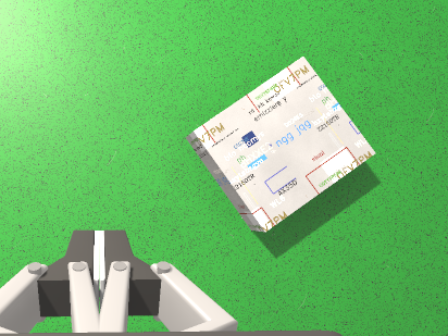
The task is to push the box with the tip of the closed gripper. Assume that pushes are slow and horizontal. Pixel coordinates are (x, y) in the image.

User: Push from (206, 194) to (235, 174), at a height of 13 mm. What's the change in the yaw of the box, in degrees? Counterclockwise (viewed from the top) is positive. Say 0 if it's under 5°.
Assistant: 0
